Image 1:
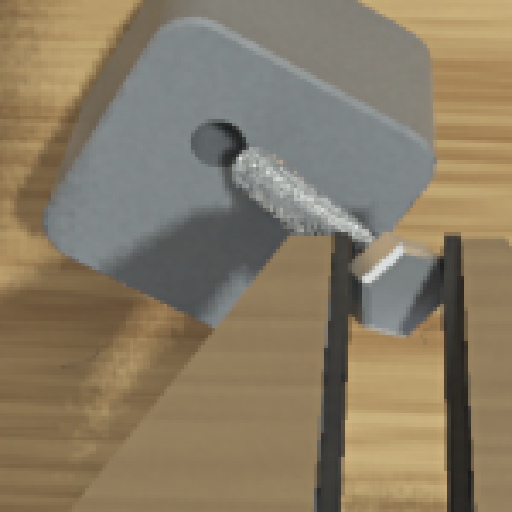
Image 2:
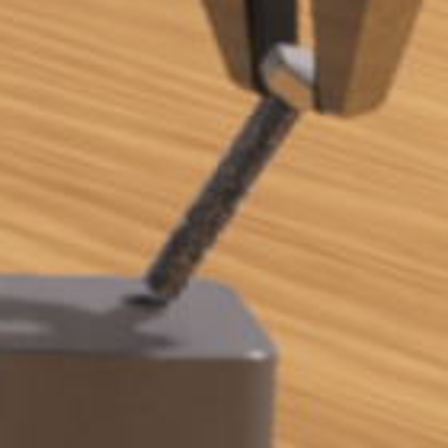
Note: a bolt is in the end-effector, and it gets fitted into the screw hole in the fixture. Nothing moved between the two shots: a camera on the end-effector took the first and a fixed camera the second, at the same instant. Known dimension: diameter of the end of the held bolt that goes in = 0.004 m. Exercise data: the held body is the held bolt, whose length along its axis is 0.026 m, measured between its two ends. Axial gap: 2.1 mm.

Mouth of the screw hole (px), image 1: [218, 144]
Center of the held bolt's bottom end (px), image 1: [252, 168]
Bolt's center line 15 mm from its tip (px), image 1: [332, 234]
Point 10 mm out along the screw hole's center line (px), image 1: [205, 214]
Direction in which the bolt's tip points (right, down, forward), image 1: [-0.44, -0.32, 0.84]
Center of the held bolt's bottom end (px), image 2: [159, 288]
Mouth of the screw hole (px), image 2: [144, 301]
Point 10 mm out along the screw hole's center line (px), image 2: [149, 194]
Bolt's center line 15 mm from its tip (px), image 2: [244, 162]
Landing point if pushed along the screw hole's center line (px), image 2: [158, 310]
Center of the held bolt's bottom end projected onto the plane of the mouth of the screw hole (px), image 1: [254, 155]

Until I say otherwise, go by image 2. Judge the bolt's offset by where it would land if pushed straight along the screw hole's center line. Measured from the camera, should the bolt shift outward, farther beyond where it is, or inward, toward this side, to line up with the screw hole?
Outward

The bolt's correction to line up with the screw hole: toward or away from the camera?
Away

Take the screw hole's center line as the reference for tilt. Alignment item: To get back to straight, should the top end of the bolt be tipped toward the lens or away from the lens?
The top end should be tipped 14.0° away from the lens.

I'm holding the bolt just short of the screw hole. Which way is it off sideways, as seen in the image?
Right.

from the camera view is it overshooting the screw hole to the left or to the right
to the right

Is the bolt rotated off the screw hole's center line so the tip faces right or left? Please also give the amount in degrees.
27.8° left

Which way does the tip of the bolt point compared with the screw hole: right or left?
Left

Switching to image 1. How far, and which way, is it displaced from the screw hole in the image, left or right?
3 mm right
